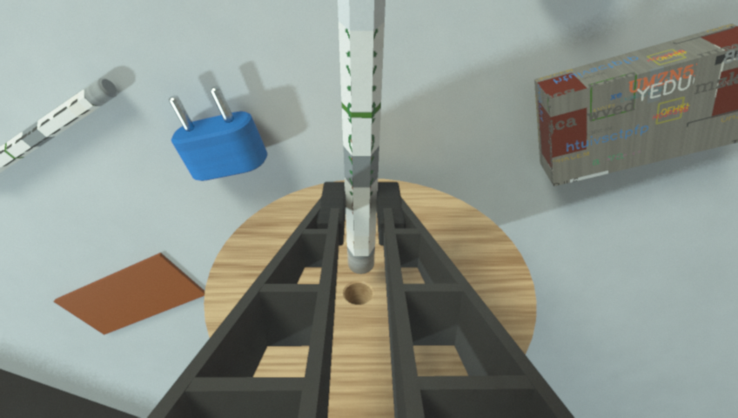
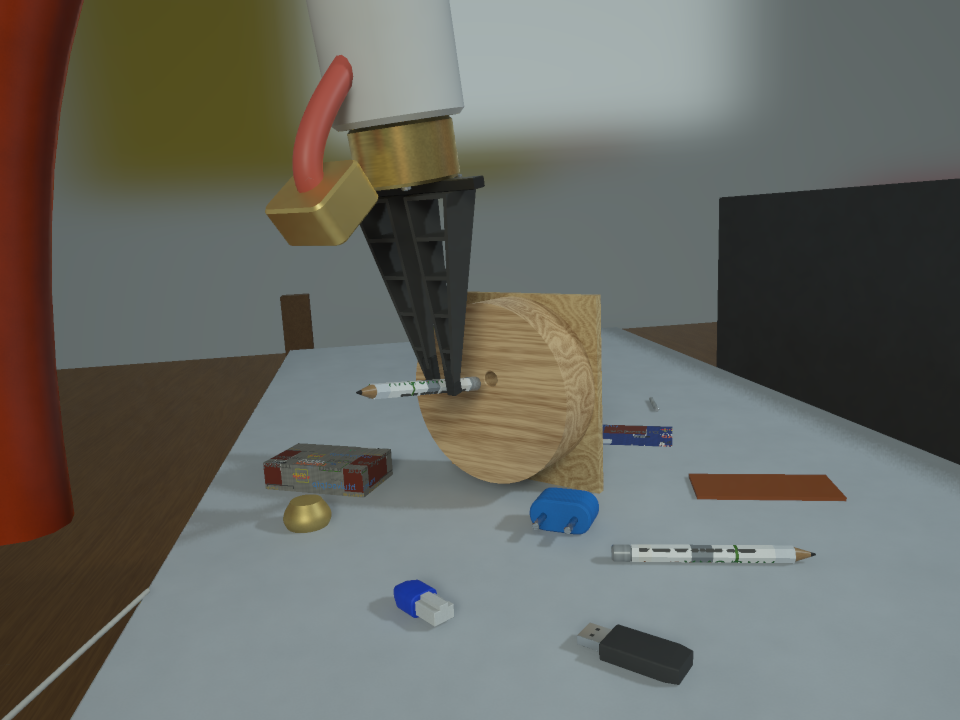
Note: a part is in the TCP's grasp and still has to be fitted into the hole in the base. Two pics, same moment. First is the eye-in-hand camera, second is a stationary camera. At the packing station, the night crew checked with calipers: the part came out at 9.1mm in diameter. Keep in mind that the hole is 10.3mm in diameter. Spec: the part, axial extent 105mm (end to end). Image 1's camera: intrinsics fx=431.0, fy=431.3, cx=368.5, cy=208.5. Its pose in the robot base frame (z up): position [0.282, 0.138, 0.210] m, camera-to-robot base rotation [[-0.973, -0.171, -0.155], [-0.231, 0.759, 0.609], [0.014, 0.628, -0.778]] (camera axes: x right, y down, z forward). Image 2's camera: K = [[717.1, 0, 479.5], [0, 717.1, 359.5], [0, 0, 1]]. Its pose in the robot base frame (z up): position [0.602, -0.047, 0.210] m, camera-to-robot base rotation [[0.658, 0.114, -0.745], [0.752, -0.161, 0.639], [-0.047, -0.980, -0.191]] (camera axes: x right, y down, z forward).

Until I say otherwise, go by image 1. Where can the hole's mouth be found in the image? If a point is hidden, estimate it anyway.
(358, 292)
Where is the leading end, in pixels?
(361, 264)
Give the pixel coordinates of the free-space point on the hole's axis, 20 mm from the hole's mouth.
(358, 253)
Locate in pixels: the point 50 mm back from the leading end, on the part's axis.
(361, 153)
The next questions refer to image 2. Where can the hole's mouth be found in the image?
(490, 379)
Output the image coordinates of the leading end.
(476, 383)
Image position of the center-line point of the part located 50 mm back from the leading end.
(425, 387)
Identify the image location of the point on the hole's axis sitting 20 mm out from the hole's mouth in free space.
(472, 385)
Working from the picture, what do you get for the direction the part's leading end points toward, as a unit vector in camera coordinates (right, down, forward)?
[0.59, -0.02, 0.81]
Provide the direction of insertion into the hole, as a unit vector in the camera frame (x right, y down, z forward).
[0.59, -0.18, 0.79]
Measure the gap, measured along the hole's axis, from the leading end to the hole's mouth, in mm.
14.8 mm
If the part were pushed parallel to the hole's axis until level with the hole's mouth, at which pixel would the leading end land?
(489, 378)
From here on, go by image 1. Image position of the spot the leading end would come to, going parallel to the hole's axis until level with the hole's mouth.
(361, 292)
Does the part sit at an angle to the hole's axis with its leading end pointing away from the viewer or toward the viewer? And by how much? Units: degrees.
Away, 9°
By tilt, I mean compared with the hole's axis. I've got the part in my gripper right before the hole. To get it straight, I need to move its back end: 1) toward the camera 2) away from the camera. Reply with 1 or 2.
2
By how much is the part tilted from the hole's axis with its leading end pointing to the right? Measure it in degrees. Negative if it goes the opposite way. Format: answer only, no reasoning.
0
